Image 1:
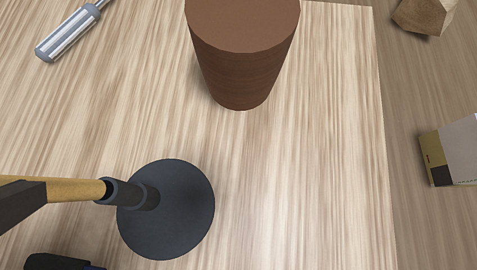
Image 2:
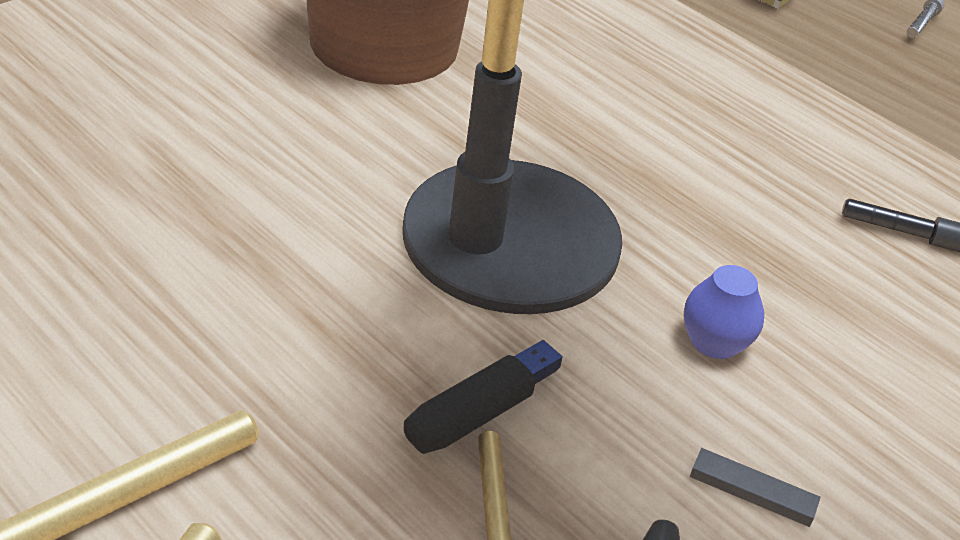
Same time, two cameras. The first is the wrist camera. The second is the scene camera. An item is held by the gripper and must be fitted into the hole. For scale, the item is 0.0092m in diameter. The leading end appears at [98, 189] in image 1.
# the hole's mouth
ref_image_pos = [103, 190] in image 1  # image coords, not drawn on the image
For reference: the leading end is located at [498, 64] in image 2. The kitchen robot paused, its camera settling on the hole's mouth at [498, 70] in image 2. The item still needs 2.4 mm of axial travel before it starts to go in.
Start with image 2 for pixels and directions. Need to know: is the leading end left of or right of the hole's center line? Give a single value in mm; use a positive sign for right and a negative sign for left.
-0.5
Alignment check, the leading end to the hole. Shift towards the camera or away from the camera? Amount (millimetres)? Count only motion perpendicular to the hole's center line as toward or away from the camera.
0.7 mm away
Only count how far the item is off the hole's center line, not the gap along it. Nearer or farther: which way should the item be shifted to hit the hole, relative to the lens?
Farther
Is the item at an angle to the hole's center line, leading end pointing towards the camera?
no
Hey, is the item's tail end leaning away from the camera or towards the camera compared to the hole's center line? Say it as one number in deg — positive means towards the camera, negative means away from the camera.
11.0
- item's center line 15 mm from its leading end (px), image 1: [71, 189]
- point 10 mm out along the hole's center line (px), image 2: [503, 38]
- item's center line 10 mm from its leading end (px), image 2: [501, 36]
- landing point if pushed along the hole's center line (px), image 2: [496, 71]
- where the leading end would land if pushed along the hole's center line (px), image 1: [101, 190]
